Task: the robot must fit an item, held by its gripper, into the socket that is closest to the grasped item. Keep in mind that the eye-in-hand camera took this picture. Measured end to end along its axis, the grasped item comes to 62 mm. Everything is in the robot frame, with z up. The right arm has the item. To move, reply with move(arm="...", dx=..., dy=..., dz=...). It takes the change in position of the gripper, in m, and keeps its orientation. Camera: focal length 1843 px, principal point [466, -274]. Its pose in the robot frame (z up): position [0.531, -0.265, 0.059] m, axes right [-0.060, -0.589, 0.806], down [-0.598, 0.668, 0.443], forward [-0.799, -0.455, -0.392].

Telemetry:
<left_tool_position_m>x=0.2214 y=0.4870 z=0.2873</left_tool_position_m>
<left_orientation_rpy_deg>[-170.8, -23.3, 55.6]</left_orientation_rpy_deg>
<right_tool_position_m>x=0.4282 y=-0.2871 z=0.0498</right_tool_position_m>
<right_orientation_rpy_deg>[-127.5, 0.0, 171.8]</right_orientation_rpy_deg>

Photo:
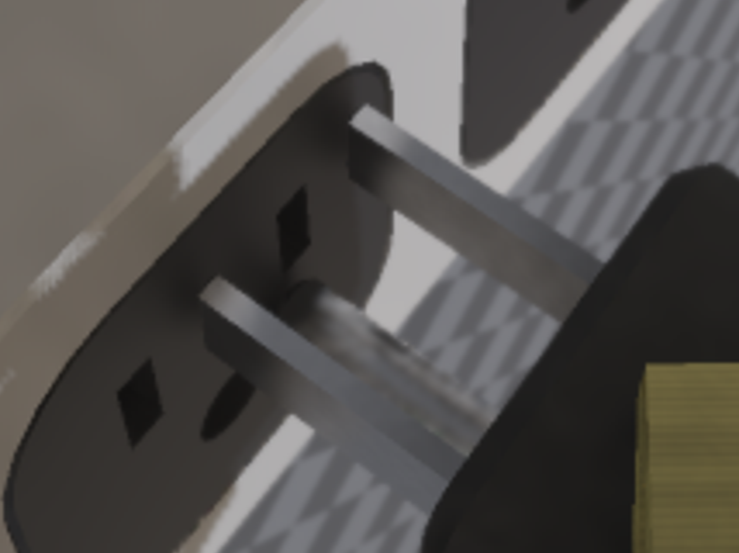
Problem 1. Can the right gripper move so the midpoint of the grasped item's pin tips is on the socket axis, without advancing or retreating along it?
move(arm="right", dx=-0.0032, dy=0.0054, dz=0.0000)
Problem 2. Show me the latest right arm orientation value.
[-127.5, 0.0, 171.8]
